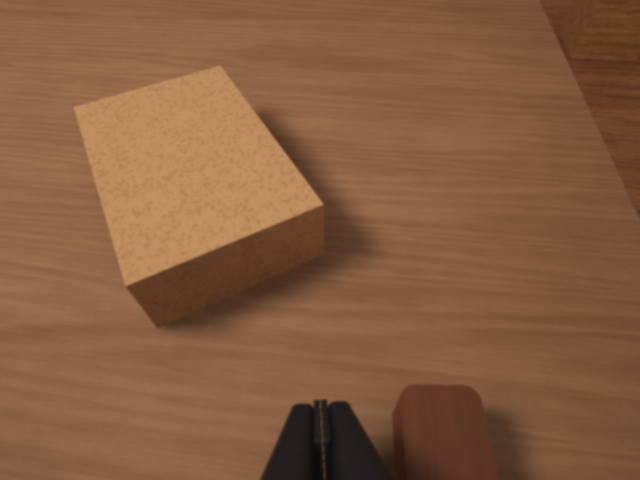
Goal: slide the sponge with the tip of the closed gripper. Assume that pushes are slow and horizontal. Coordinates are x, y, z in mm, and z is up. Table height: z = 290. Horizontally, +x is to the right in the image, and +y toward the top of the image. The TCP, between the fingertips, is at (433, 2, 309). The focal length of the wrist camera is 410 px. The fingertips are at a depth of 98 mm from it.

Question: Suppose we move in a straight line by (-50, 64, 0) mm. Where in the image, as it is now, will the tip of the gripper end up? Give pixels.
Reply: (171, 225)

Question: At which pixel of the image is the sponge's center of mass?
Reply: (193, 177)

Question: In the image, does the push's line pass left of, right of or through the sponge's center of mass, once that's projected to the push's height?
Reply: Left of it

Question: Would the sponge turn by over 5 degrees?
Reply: Yes.

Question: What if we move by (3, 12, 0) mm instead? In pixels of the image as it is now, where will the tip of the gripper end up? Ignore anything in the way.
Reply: (331, 379)

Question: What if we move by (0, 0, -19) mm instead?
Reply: (322, 445)
